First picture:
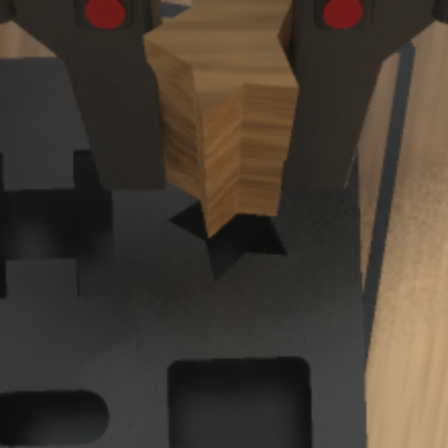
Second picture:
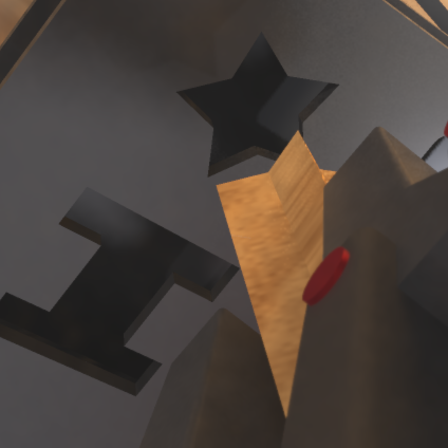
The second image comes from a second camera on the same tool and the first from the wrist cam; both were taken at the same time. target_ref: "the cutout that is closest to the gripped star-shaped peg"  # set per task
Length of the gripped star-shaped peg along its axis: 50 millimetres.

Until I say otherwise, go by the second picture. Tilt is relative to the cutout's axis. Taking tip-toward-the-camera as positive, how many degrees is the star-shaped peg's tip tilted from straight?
2 degrees
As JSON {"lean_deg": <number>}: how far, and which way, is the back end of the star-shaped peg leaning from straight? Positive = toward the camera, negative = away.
{"lean_deg": -2}
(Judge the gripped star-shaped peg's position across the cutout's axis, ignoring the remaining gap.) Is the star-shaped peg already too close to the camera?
No
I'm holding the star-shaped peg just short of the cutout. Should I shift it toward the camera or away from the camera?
I should shift it toward the camera.
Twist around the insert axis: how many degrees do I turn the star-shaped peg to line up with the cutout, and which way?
2°, counterclockwise
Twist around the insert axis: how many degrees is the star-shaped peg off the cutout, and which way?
2°, clockwise
